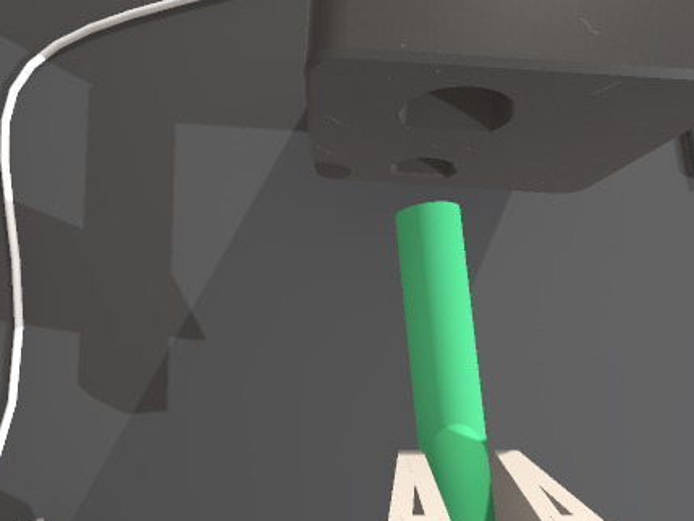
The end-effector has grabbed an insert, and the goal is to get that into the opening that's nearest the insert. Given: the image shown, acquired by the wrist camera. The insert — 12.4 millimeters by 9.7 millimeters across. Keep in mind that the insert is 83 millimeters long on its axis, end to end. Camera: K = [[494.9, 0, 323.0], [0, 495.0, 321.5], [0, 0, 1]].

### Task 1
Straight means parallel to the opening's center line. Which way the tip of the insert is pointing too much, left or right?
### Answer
It points too much to the left.

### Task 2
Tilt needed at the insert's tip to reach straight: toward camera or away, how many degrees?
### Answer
Toward, 2°

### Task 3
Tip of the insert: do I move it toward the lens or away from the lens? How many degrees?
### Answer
Toward the lens, 2°

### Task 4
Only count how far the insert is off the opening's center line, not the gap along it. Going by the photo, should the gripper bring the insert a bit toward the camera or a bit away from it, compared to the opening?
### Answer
A bit away from the camera, 6.8 mm.

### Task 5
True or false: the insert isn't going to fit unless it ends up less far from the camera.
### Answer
False

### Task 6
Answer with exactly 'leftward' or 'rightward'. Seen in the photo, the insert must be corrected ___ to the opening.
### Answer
leftward
